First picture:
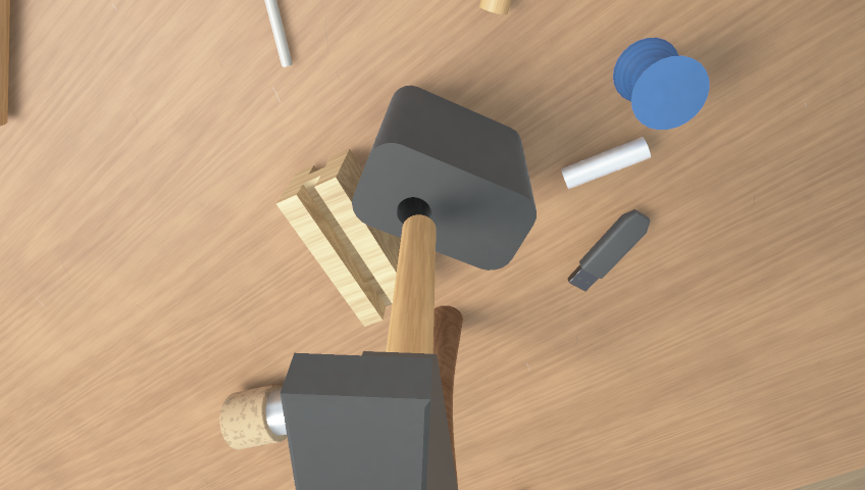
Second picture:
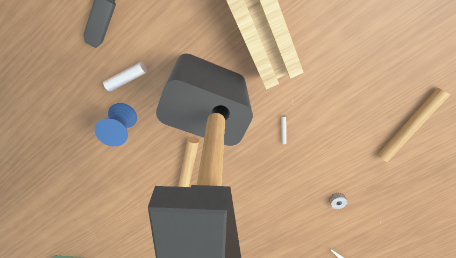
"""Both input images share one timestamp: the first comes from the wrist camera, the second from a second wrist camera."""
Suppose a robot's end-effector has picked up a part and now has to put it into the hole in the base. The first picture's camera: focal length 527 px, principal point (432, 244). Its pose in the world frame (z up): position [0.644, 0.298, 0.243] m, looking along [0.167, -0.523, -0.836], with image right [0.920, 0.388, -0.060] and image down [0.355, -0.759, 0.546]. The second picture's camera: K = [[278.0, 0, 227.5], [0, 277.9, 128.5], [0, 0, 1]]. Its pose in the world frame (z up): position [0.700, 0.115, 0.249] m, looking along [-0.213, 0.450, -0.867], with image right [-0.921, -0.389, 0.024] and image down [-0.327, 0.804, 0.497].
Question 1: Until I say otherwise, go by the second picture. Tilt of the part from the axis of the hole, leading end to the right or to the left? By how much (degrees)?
right, 2°
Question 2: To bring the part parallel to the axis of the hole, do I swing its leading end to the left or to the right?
left
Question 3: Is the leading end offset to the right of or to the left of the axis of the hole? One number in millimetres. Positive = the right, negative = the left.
-2.9
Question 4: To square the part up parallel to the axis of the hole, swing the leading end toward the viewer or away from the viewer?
away
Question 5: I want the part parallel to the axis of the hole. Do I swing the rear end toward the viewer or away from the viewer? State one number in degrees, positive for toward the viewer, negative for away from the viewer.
2
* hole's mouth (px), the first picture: (413, 212)
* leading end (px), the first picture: (419, 229)
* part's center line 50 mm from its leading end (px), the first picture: (412, 318)
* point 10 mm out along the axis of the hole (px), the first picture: (411, 226)
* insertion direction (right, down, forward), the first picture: [0.06, -0.55, 0.84]
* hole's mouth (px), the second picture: (220, 113)
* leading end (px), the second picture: (216, 120)
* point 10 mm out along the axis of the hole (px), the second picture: (220, 120)
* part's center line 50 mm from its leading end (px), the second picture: (211, 167)
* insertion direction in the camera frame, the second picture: [-0.02, -0.50, 0.87]
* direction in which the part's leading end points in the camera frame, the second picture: [0.02, -0.52, 0.85]
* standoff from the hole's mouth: 11.6 mm
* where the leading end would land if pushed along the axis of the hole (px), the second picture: (216, 113)
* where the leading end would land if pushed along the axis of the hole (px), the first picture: (421, 213)
